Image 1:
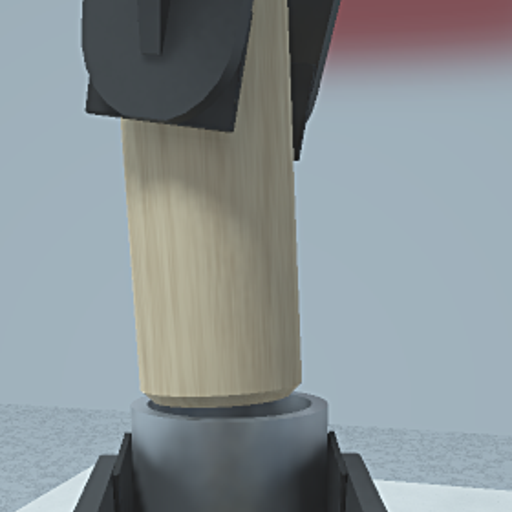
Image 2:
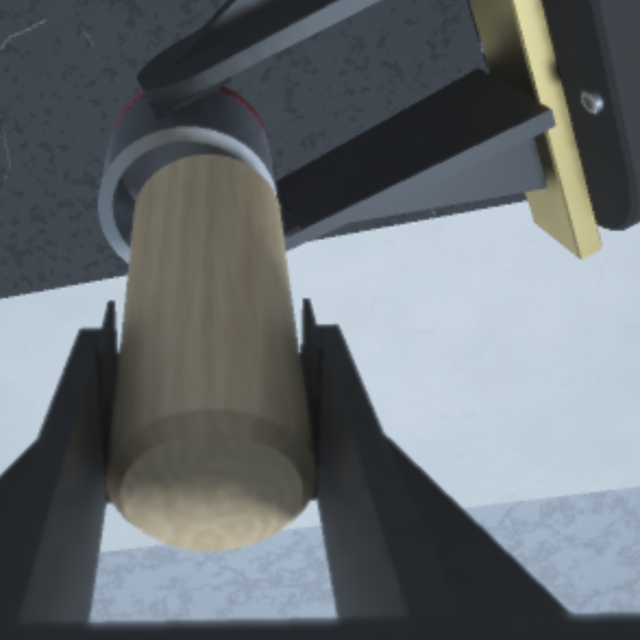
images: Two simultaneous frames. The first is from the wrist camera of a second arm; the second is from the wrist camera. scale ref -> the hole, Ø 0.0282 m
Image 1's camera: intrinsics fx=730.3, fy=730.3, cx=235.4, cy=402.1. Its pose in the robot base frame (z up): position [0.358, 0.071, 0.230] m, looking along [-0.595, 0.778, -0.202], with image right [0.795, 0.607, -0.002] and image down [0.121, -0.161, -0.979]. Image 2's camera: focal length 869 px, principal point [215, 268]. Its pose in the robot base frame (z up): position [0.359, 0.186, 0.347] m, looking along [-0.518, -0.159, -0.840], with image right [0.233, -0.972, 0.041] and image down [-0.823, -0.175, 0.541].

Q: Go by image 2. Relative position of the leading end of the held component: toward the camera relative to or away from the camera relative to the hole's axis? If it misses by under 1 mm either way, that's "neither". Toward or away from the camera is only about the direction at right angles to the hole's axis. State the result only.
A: neither
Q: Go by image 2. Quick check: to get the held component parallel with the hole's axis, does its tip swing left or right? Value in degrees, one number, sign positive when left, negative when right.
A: 0
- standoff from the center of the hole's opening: 2 mm
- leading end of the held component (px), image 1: [222, 396]
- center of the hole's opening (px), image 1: [229, 402]
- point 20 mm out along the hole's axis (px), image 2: [186, 269]
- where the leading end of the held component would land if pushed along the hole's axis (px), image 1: [222, 405]
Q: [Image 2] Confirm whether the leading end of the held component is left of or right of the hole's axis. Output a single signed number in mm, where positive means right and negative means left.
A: 4
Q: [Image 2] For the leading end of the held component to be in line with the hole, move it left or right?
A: left
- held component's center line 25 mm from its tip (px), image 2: [208, 296]
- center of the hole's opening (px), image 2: [187, 209]
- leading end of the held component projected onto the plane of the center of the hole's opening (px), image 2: [207, 208]
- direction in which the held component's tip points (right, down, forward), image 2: [-0.02, -0.59, 0.80]
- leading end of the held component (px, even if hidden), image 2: [207, 212]
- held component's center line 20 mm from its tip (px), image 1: [215, 274]
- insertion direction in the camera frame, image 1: [0.00, 0.98, 0.17]
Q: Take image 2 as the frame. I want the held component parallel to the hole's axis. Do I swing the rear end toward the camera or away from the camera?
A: toward
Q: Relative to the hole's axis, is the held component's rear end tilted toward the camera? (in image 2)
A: no
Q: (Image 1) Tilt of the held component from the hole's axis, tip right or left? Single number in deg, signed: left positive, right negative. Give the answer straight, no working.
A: -3
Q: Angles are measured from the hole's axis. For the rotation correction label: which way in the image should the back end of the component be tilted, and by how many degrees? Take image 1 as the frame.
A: Right, 3°
